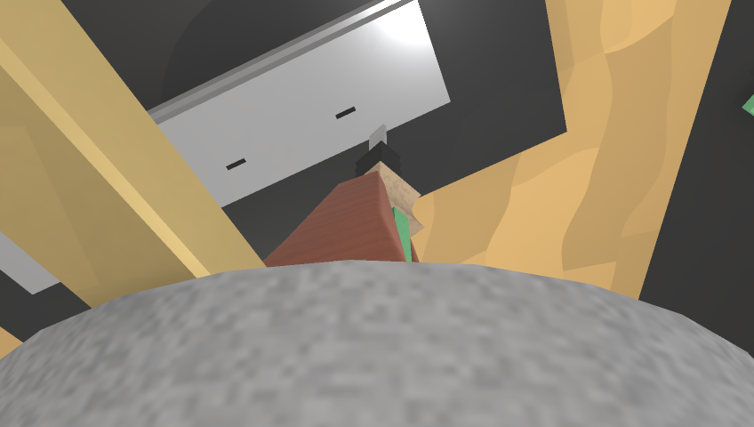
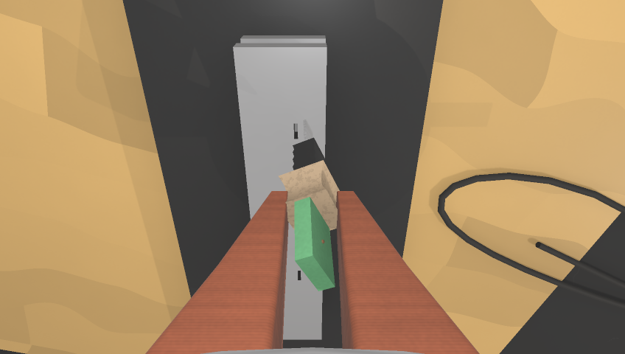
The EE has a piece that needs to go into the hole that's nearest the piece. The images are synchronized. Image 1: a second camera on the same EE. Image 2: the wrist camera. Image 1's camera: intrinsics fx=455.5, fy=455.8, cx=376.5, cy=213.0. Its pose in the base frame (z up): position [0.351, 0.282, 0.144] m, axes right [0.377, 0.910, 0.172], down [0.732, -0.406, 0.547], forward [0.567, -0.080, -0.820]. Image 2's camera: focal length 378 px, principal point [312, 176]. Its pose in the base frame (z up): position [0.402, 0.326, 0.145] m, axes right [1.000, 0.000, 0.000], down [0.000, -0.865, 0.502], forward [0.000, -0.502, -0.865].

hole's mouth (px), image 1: [345, 112]
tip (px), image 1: [377, 130]
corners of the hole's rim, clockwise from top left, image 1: [334, 115], [354, 106], [356, 110], [337, 119]
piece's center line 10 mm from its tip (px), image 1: [377, 152]
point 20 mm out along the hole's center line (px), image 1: [355, 144]
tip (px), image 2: [308, 125]
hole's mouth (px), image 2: [295, 131]
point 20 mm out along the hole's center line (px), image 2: [293, 159]
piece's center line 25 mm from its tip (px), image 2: [310, 181]
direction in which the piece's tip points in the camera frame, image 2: [-0.04, -0.66, 0.75]
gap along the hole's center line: 9 mm
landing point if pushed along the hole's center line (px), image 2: [308, 114]
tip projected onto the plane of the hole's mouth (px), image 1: [371, 117]
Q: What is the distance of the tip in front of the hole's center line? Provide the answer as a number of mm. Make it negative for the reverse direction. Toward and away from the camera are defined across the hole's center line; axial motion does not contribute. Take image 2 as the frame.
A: 6
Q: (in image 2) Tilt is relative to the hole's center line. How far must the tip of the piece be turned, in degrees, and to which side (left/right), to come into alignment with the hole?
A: 3 degrees, right
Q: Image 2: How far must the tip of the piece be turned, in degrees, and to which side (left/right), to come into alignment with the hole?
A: 3 degrees, right
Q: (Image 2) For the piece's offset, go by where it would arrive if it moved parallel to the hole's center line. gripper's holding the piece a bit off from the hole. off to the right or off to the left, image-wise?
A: to the right
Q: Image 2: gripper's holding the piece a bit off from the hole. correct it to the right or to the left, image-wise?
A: to the left
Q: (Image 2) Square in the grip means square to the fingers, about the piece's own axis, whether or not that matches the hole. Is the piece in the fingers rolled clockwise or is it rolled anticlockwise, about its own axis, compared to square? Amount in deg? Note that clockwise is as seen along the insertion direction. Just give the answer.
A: 23° anticlockwise
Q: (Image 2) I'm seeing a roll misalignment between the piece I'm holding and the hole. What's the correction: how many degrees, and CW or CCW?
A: 23° CW
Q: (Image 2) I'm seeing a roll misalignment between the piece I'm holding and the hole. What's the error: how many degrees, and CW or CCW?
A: 23° CCW
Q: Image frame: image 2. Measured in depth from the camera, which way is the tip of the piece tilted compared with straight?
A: Toward the camera
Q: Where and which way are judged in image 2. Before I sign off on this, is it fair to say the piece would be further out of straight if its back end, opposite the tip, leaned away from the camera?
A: Yes
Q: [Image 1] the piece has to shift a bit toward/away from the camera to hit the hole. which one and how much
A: toward, 4 mm
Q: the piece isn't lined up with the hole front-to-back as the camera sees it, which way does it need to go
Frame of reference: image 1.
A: forward, toward the camera
